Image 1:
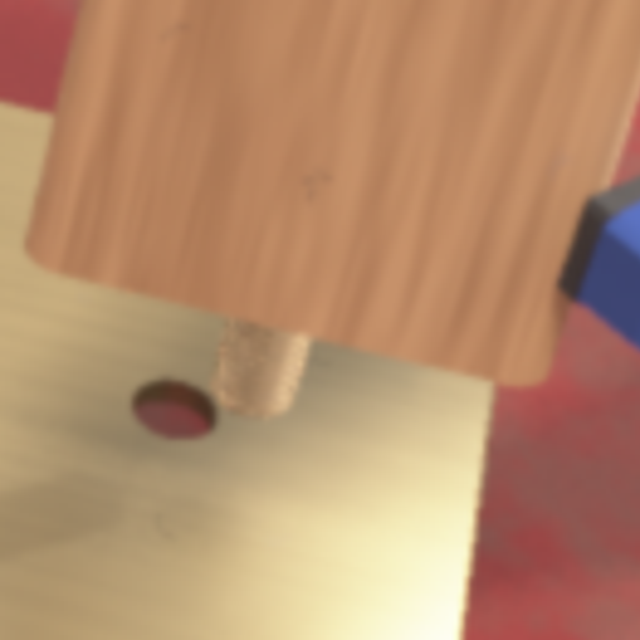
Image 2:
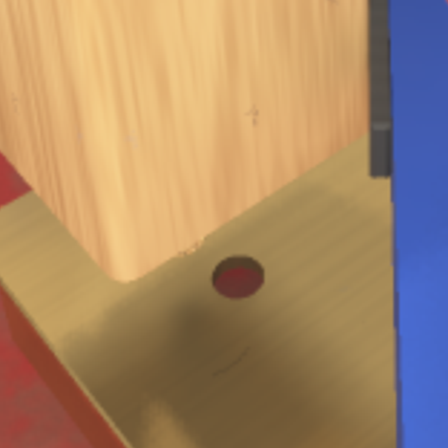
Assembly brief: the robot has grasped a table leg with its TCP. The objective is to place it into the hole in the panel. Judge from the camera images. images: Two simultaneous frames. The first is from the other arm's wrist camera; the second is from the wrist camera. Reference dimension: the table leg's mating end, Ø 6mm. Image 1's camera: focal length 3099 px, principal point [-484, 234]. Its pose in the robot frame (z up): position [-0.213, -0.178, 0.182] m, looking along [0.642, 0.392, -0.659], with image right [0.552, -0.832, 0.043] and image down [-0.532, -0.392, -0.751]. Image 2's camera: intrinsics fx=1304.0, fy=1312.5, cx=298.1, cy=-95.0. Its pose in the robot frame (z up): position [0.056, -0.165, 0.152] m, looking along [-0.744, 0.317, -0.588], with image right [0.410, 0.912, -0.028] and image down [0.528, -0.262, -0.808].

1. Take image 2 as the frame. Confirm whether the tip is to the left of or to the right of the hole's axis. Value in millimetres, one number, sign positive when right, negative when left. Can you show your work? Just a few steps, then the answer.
Tip at [181, 237], hole at [238, 276]
Gap along the axis ≈ 7.4 mm
Pushed straight in, it lands at [186, 276]
Its miss has a component of 51.8 px left
Scale that way ≈ 8.15 px/mm
Offset = 51.8 / 8.15 = 6.4 mm
Answer: -6.4
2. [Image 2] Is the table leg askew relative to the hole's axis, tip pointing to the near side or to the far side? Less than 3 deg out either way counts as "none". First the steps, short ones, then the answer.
If it were straight, the table leg would be seen about 40° from end-on
It's seen about 40° from end-on
Its back end leans 40 - 40 = 0°
Answer: none
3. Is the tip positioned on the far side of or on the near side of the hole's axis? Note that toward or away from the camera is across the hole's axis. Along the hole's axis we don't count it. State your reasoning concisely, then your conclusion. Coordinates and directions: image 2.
Image 2: tip at [181, 237], hole at [238, 276]
Image 1: tip at [250, 391], hole at [174, 409]
Let g be the gap along the axis, d the offset away from image 2's camera, and s the offset to the right in image 2
s ≈ -6.4 mm
In image 2 it looks 5.2 mm out along the axis: 0.62 g + 0.78 d + 0.02 s = 5.2
In image 1 it looks 2.6 mm out along the axis: 0.74 g - 0.58 d + 0.35 s = 2.6
Solving: g = 7.3 mm, d = 1.0 mm
Answer: Far side
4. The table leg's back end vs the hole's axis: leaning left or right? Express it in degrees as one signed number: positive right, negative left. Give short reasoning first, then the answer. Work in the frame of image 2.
Tip at [181, 237]
30 mm back along its center line: [158, 50]
If it were straight, that would be at [158, 50]
The difference has a component of 0.0 px left
At about 9.45 px/mm, that's 0.0 / 9.45 = 0.0 mm
Its back end leans asin(0.0 / 30) = 0° that way
Answer: 0
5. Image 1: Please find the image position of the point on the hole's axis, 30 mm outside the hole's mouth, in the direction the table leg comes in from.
[254, 98]
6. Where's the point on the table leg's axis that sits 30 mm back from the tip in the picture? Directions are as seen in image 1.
[341, 65]
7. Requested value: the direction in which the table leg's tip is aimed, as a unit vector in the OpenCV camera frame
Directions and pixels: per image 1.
[-0.04, 0.75, 0.66]
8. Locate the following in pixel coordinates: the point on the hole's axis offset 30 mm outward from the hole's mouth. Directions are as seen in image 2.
[223, 100]
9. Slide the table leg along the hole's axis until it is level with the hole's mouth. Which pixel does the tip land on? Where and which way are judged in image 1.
[231, 463]
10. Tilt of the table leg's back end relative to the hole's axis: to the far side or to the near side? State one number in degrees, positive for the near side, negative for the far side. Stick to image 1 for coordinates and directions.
0
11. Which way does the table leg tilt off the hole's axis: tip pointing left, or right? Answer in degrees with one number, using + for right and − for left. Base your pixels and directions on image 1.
0
